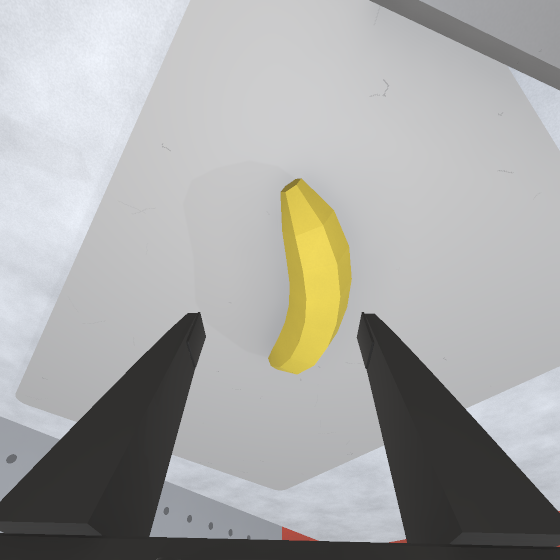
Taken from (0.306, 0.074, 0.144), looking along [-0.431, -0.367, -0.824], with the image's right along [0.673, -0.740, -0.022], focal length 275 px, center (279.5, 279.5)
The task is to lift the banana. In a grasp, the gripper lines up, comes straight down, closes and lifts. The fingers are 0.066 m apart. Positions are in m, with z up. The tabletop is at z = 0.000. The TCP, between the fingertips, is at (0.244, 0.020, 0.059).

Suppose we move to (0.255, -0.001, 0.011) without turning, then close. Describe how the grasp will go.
It's held firmly, and lifts cleanly.

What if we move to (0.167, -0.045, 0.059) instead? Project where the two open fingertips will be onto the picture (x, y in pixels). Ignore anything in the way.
(222, 440) and (326, 442)

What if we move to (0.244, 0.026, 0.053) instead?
(195, 310) and (348, 310)
